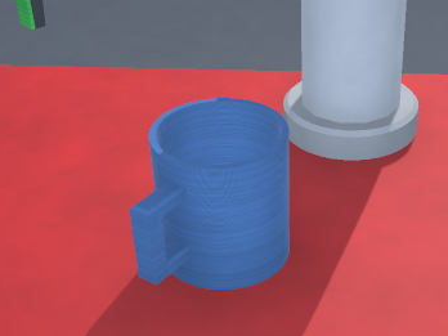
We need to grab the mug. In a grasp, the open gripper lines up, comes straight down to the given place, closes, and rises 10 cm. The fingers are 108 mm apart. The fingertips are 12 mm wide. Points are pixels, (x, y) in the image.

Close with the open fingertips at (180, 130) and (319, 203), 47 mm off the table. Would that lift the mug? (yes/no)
yes
